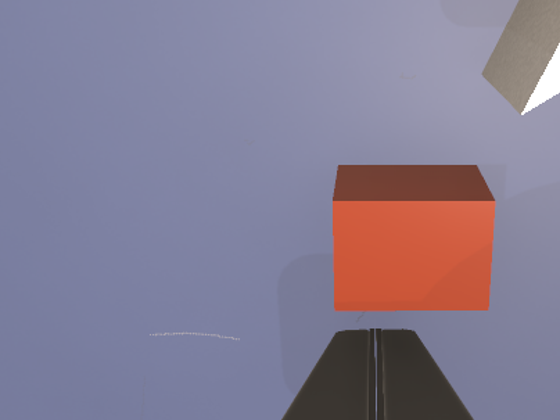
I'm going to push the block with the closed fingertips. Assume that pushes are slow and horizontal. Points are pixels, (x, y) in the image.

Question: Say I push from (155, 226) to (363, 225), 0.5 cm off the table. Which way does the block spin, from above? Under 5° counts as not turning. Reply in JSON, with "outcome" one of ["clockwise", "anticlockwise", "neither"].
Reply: {"outcome": "neither"}
